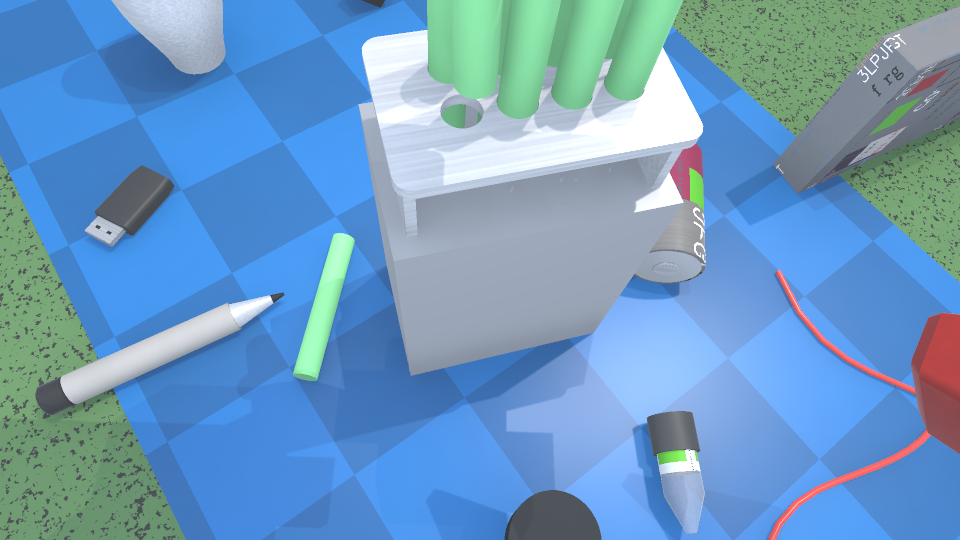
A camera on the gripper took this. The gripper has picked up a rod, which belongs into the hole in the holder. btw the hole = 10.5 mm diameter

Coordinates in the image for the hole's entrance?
(461, 111)
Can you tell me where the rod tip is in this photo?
(475, 81)
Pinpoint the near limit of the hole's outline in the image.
(460, 128)
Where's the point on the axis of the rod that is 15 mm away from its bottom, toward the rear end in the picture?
(476, 29)
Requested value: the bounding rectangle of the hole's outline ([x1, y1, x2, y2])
[440, 94, 483, 128]
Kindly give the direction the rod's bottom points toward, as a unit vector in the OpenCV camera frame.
[-0.02, 0.44, 0.90]
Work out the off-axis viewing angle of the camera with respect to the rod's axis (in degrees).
44°
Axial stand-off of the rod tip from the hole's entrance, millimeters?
10.0 mm
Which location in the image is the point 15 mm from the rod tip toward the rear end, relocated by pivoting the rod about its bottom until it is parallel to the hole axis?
(479, 29)
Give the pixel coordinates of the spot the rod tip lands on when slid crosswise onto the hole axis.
(463, 81)
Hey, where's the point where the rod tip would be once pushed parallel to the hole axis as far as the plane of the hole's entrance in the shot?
(473, 111)
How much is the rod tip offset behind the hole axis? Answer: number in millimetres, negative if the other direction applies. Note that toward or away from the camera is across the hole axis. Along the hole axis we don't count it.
0.2
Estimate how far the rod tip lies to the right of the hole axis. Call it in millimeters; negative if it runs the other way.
2.7
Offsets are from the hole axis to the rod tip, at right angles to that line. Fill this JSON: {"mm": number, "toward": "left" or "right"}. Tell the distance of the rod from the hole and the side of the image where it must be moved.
{"mm": 2.7, "toward": "left"}
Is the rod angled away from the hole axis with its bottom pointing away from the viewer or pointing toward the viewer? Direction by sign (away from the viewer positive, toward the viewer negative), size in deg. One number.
0
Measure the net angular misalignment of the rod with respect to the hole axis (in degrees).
2°
